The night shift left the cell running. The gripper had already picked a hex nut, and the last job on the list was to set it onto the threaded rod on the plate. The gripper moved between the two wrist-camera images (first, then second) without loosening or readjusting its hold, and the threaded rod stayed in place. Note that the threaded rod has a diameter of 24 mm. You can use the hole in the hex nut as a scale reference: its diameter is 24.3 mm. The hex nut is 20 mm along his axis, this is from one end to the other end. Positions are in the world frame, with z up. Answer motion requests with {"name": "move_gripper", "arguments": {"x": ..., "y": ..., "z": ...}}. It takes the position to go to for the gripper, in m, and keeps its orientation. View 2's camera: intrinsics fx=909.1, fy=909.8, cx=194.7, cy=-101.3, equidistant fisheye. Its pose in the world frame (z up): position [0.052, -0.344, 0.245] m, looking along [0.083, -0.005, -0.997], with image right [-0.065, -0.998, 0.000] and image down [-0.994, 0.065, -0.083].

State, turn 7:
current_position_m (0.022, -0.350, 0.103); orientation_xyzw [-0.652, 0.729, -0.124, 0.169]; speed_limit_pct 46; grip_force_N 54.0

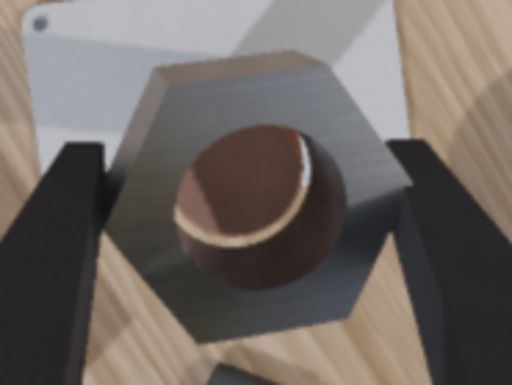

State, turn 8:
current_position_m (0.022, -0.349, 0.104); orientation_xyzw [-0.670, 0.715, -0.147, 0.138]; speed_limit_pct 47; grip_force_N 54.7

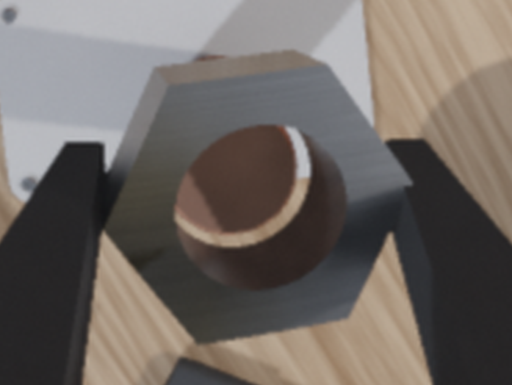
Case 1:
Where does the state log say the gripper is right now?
(0.022, -0.349, 0.104)
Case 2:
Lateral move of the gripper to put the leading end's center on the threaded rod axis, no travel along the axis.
{"name": "move_gripper", "arguments": {"x": 0.021, "y": -0.348, "z": 0.104}}
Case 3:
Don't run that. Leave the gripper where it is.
{"name": "move_gripper", "arguments": {"x": 0.022, "y": -0.349, "z": 0.104}}
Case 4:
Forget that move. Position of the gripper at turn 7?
(0.022, -0.350, 0.103)
